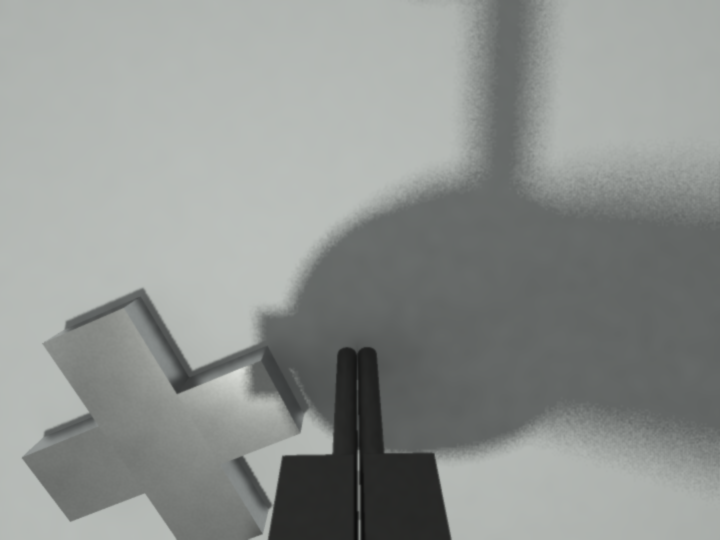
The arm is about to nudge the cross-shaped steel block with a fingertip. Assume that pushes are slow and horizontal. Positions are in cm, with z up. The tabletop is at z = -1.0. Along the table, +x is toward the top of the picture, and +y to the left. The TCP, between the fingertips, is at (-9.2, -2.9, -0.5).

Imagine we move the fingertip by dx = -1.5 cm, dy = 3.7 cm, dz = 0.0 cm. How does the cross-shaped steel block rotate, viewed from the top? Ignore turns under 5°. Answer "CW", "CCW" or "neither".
neither

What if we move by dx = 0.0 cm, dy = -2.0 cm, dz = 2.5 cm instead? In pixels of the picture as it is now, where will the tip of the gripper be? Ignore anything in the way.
(432, 408)

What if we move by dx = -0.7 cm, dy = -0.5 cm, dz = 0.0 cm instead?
(373, 383)
